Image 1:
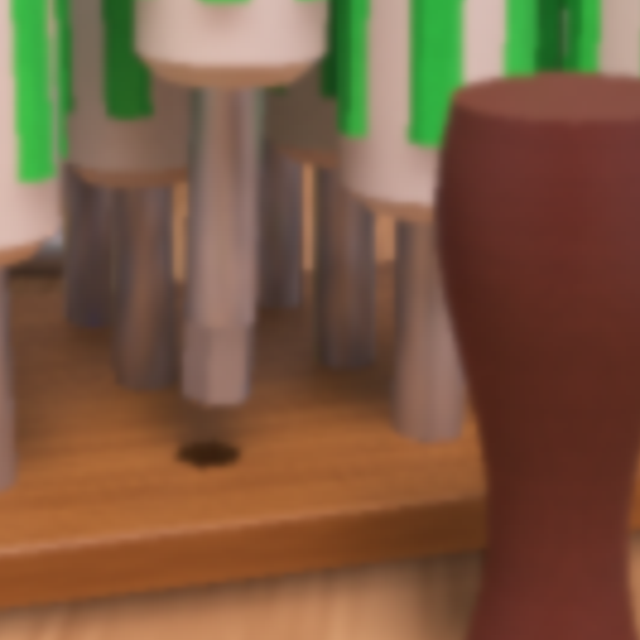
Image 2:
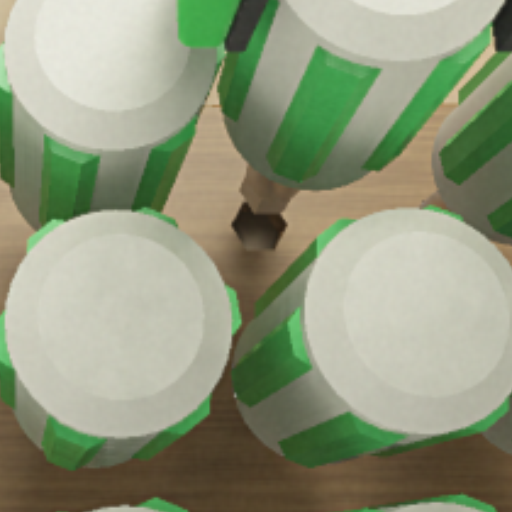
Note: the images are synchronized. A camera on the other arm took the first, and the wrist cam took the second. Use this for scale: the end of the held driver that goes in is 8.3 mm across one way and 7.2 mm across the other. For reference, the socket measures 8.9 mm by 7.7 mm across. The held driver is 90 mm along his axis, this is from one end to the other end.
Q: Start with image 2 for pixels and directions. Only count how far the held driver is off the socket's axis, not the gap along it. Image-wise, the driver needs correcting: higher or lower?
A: Lower

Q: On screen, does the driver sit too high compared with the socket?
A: Yes

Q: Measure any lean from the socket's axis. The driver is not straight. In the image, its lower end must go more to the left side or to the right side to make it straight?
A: left

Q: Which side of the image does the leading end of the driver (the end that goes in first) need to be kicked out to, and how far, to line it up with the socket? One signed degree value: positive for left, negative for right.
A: 3°
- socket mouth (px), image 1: (208, 454)
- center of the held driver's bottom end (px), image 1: (216, 397)
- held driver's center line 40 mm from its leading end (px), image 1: (227, 64)
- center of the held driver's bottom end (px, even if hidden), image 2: (266, 190)
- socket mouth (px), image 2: (259, 225)
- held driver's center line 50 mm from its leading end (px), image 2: (322, 82)
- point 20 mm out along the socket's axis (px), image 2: (283, 191)
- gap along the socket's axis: 8.6 mm
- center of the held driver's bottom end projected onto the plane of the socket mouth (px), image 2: (257, 204)
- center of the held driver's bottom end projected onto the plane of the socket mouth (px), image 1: (217, 464)

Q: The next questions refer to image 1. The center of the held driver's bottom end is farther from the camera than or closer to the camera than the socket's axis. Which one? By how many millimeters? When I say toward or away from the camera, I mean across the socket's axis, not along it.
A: closer, 3.0 mm

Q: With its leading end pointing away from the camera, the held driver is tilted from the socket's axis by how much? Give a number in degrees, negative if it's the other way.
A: -1
